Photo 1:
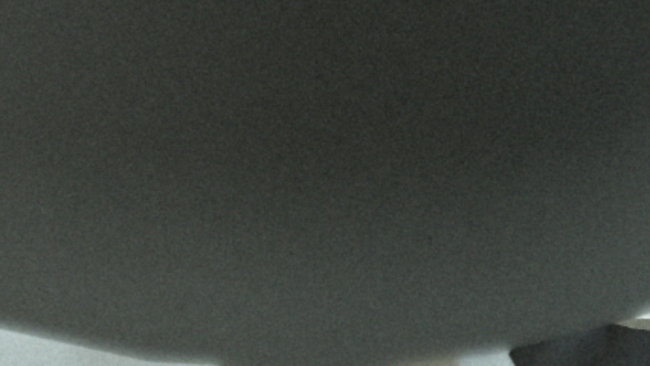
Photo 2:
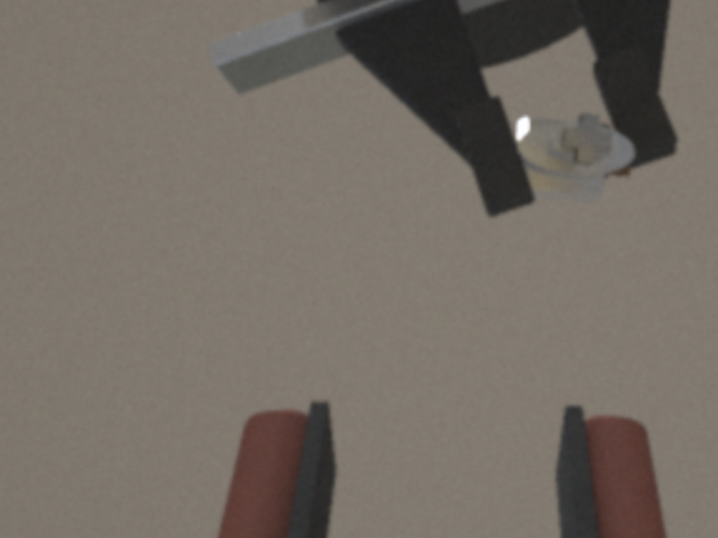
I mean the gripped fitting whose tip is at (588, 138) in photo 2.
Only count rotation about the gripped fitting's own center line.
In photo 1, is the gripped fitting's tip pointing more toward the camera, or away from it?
away
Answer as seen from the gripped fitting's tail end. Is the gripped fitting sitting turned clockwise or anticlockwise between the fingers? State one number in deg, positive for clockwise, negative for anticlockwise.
-24
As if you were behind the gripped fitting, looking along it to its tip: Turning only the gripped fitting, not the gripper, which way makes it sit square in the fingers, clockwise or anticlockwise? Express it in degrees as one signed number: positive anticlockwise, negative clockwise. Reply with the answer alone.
-24
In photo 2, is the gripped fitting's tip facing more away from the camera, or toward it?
toward
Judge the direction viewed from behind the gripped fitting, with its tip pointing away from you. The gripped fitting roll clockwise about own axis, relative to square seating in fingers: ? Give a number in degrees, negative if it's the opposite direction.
-24
